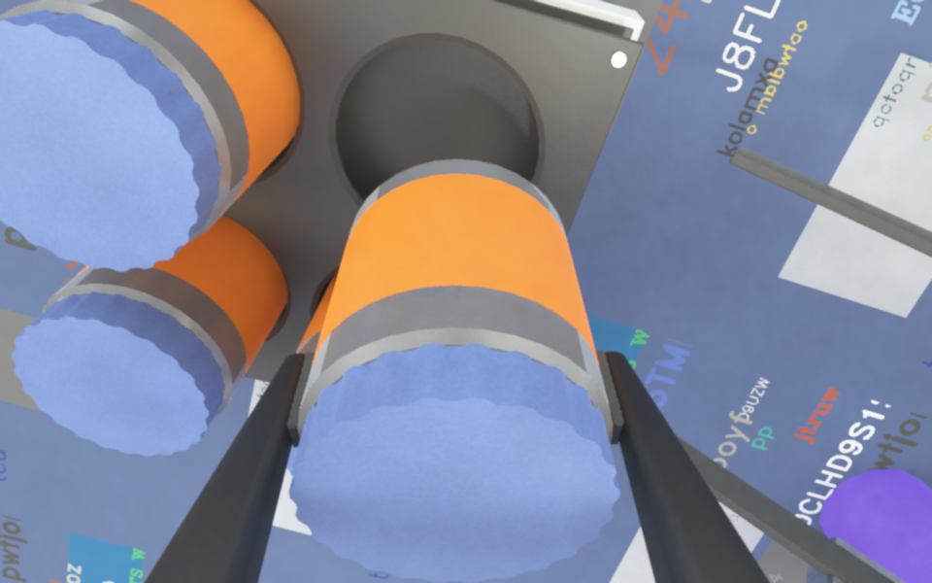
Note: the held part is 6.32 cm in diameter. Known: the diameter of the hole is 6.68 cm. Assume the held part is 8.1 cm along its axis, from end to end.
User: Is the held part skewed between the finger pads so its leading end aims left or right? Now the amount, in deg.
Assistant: Right, 0.8°

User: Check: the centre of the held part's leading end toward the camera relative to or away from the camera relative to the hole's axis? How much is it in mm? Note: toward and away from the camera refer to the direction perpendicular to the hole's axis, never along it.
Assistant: Away, 15.3 mm

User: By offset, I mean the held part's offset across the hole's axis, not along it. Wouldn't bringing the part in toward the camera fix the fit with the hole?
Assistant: Yes

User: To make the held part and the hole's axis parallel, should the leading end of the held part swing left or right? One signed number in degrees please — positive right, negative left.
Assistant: 6.0

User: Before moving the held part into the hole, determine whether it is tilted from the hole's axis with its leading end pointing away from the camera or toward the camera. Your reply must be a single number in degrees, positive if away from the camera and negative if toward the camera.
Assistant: -1.5

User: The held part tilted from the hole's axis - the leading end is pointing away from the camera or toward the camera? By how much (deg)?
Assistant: Toward, 1.5°
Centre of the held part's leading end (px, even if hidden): (457,255)
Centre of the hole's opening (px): (435,150)
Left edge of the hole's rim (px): (335,121)
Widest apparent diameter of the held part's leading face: 201 px
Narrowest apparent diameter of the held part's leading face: 166 px
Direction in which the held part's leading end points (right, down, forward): [0.00, -0.62, 0.78]
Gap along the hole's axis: 34.1 mm
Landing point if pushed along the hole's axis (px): (468,203)
